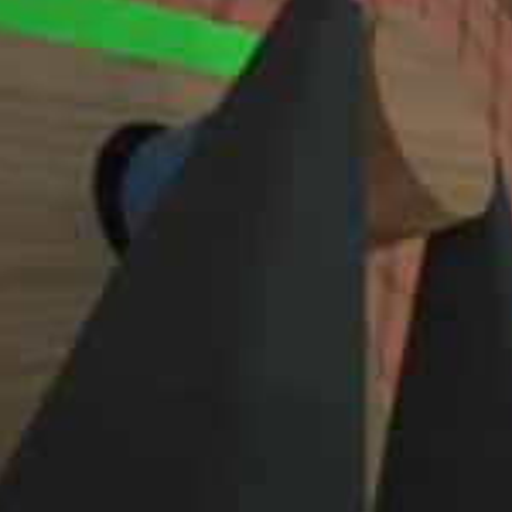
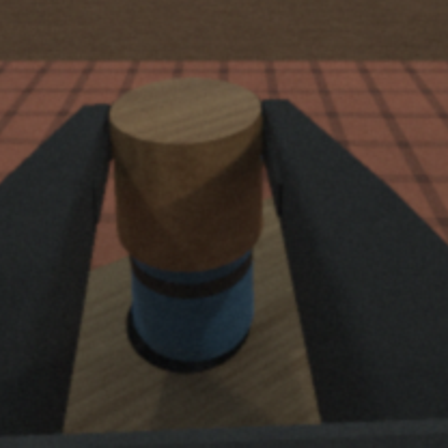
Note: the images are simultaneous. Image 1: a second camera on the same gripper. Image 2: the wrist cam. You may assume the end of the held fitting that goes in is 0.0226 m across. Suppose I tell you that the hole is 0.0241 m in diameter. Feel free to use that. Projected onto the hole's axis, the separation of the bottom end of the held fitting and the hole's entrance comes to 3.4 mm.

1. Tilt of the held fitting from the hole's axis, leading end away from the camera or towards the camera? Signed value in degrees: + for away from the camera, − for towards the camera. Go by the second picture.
-1.9
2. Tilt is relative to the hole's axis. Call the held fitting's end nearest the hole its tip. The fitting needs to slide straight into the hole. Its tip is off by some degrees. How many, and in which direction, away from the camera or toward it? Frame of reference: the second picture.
1.9 degrees, toward the camera.
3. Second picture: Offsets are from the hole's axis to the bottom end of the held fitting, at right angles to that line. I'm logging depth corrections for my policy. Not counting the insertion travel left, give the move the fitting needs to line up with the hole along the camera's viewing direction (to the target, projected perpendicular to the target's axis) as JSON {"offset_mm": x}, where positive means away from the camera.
{"offset_mm": 2.5}
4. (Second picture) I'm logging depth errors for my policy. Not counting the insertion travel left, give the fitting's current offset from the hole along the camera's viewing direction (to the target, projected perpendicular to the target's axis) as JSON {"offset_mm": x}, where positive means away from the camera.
{"offset_mm": -2.5}
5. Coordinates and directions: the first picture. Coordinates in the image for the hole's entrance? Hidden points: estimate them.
[164, 203]
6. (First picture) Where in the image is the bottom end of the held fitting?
[184, 216]
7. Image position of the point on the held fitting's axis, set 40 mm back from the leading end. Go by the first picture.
[434, 112]
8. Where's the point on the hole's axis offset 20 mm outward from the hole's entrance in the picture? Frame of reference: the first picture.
[279, 160]
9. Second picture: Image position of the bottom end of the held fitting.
[193, 312]
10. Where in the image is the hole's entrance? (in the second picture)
[188, 317]
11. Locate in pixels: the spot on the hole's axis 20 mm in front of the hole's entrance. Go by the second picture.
[185, 224]
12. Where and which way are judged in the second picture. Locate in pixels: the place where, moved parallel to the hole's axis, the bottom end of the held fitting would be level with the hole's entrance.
[194, 328]
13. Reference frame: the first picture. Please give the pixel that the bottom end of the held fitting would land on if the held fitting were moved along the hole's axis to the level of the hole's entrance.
[166, 222]
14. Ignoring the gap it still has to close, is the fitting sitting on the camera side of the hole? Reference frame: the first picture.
Yes
